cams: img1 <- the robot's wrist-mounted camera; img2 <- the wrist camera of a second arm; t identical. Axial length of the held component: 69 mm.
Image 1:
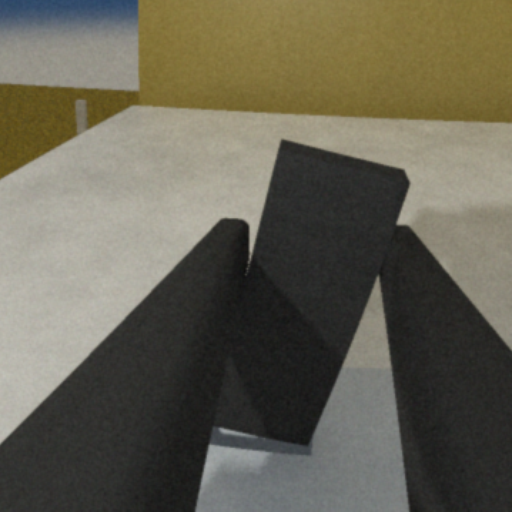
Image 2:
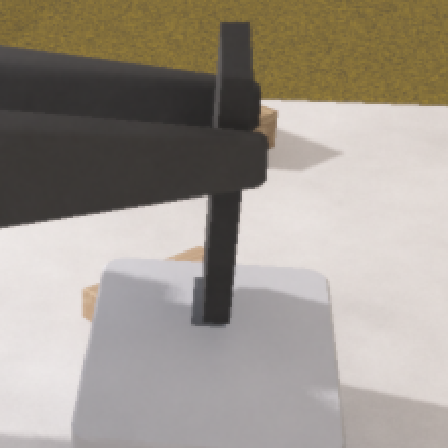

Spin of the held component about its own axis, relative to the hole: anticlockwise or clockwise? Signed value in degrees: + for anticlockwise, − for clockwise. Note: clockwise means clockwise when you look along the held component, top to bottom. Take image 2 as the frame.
2
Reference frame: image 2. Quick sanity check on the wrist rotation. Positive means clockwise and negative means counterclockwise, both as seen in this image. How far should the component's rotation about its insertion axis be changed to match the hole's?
2°
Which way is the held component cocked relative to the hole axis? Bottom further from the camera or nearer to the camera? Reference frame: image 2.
Further
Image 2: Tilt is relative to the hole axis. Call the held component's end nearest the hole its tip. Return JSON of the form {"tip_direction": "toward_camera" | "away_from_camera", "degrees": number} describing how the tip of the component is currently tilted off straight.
{"tip_direction": "away_from_camera", "degrees": 13}
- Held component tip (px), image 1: (260, 427)
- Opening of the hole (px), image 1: (259, 438)
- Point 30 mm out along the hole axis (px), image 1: (256, 343)
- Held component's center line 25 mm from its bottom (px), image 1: (284, 353)
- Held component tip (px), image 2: (215, 292)
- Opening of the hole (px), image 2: (209, 301)
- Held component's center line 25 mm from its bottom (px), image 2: (222, 212)
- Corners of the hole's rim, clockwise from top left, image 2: (194, 276), (227, 278), (225, 327), (191, 325)
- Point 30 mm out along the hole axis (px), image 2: (218, 190)
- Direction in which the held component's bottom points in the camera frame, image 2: [0.07, 0.73, 0.68]
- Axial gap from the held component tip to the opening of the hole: 2.6 mm
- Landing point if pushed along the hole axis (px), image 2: (215, 301)
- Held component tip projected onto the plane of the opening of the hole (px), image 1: (260, 434)
